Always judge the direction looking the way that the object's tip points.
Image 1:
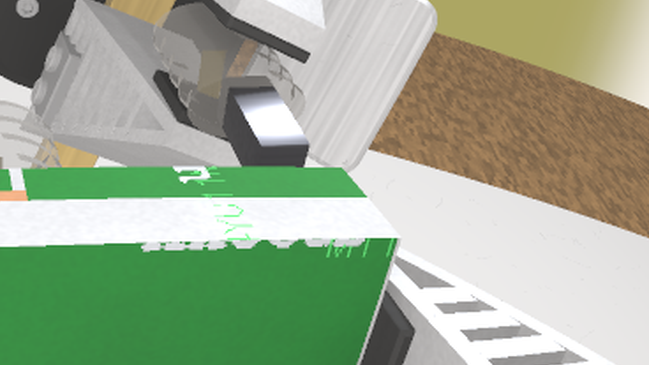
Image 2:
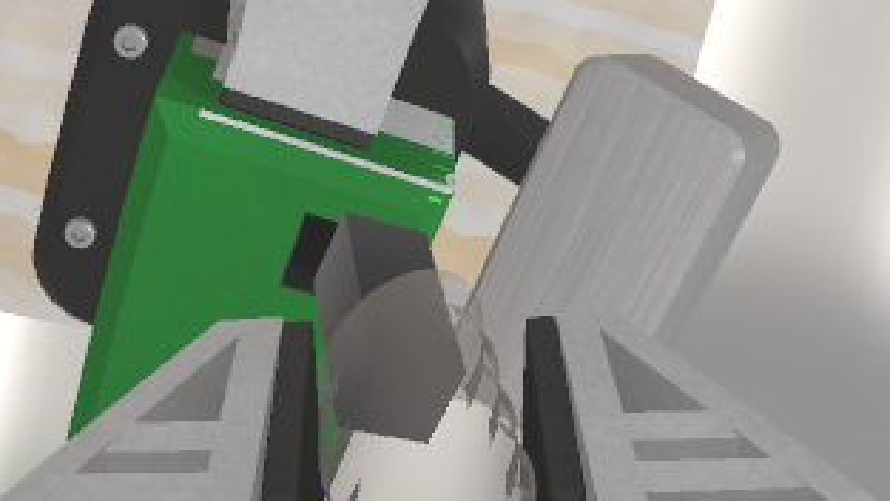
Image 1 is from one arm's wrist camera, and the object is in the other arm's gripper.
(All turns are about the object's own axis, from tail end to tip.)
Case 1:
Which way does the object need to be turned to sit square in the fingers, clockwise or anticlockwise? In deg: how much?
Anticlockwise, 24°
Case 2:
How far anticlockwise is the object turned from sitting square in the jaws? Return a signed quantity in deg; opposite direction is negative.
-24
